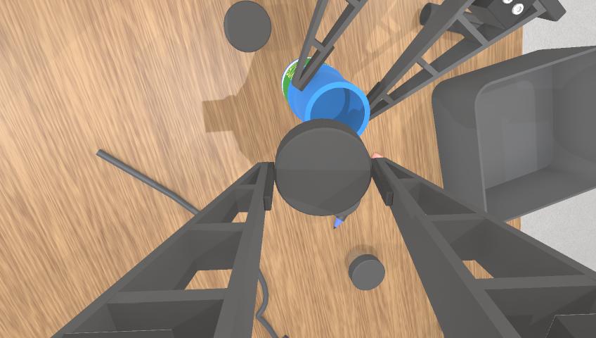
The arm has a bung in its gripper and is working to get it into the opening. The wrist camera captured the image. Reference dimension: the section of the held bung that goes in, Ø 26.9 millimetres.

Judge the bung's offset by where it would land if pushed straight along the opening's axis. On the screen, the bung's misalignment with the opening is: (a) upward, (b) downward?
(b) downward
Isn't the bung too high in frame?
No
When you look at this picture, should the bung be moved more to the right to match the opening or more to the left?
right
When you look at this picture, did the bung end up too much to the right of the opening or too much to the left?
left
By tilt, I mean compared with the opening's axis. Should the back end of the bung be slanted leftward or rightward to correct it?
It should be slanted rightward.
